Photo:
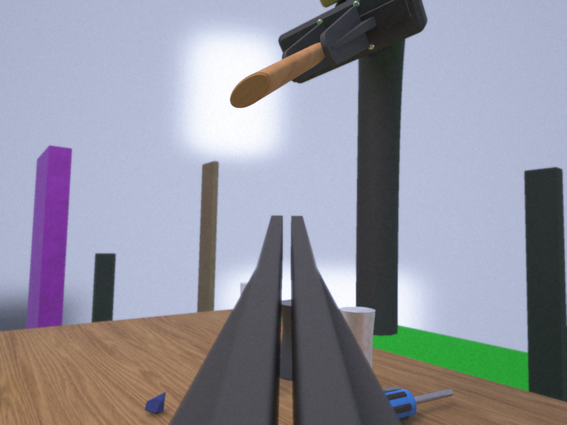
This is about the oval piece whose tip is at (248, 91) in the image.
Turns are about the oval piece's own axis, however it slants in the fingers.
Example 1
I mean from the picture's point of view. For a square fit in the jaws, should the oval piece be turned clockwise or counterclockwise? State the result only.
clockwise
